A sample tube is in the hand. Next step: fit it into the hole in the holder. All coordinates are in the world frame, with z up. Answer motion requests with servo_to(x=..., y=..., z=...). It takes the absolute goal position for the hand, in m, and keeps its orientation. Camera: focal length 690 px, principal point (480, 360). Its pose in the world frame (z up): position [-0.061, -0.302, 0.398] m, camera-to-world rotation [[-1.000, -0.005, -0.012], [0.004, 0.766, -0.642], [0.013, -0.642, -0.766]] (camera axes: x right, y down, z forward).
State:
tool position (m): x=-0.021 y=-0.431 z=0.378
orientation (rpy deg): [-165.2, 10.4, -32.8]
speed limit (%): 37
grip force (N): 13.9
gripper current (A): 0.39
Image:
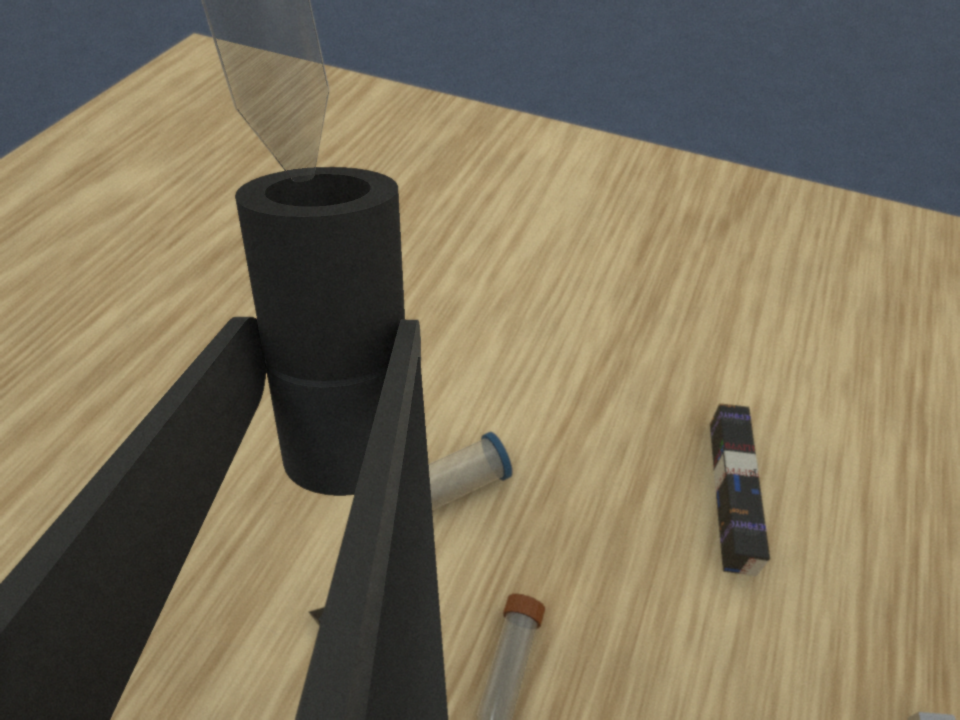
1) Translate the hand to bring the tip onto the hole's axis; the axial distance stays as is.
servo_to(x=-0.023, y=-0.432, z=0.378)
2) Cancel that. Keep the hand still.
servo_to(x=-0.021, y=-0.431, z=0.378)
